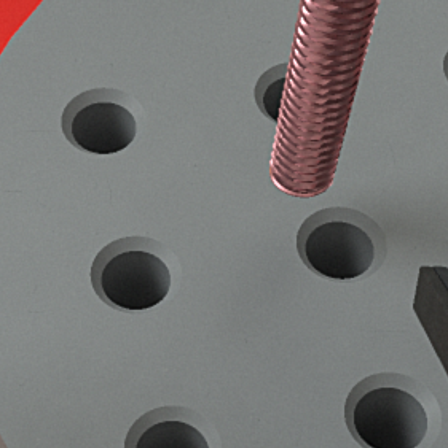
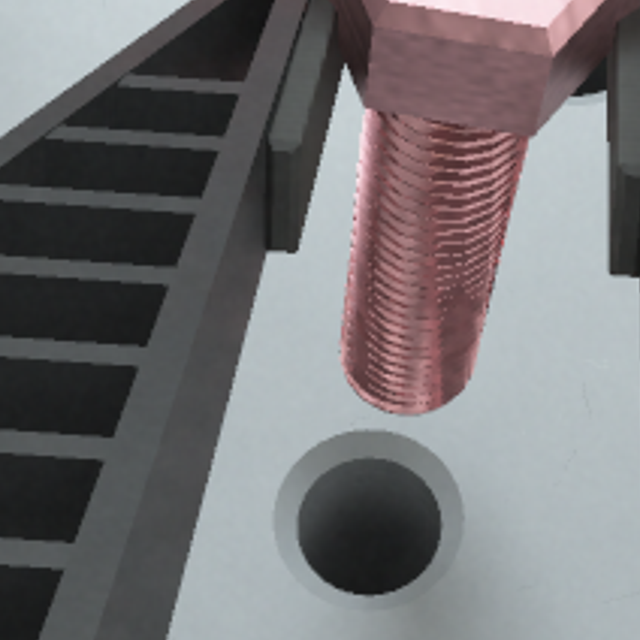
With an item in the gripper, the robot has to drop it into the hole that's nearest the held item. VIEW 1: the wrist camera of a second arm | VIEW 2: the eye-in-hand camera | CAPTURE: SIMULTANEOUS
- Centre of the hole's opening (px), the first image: (341, 244)
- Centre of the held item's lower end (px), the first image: (300, 174)
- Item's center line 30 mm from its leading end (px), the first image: (329, 46)
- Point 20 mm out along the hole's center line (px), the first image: (361, 179)
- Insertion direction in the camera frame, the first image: [0.00, 0.42, 0.91]
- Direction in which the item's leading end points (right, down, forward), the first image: [-0.01, 0.49, 0.87]
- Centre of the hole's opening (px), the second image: (368, 519)
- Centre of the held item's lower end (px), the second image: (407, 353)
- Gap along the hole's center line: 14.2 mm
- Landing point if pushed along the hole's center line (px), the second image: (408, 412)
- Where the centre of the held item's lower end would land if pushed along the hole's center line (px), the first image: (290, 219)
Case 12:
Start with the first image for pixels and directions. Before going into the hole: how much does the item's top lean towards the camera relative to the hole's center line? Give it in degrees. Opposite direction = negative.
-4
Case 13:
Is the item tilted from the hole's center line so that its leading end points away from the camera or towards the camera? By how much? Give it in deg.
Towards, 4 degrees
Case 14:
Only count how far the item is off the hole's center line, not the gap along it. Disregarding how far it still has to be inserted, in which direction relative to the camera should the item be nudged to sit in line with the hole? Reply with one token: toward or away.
toward
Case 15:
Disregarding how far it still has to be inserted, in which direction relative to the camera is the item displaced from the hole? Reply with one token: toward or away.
away
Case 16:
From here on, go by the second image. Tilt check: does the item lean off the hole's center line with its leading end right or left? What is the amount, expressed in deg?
Left, 4 degrees
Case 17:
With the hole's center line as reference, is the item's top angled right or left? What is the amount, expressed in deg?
Right, 4 degrees
